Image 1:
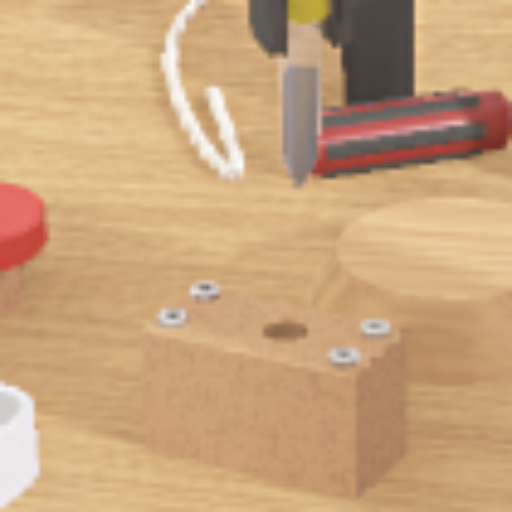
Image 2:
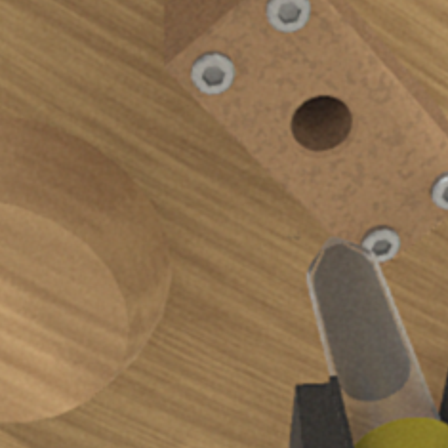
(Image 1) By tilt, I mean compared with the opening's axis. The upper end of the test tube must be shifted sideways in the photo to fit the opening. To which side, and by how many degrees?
Left, 2°
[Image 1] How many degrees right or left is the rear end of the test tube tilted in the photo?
2° right.
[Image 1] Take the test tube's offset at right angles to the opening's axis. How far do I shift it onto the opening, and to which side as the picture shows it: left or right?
3.6 mm to the left
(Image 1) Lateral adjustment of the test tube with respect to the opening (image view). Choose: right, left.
Left
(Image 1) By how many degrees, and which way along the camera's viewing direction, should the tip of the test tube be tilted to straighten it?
5° toward the camera
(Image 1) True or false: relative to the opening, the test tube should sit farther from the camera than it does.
False
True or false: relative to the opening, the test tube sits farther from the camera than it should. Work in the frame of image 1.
True
